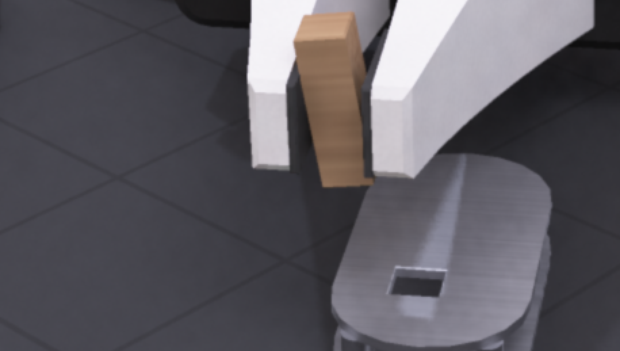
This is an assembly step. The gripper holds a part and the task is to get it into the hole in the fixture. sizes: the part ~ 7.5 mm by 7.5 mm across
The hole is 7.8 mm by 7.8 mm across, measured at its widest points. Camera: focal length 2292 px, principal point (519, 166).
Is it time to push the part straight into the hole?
Not yet. Swing the part's top 8° to the right and 2° further from the camera, pivoting on its lower end. Move the part 9.1 mm to the right and 4.3 mm further from the camera. Then slide it straight in.
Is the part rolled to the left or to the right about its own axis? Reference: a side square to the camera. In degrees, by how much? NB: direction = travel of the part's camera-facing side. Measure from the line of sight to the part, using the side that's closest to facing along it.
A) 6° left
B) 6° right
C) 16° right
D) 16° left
D
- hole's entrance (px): (417, 281)
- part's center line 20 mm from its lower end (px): (329, 54)
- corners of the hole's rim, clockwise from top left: (396, 266), (446, 270), (438, 296), (387, 293)
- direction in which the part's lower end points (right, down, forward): [0.13, 0.84, 0.52]
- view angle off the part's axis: 59°
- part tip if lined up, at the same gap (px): (414, 157)
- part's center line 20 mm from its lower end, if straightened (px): (349, 50)
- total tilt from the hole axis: 8°
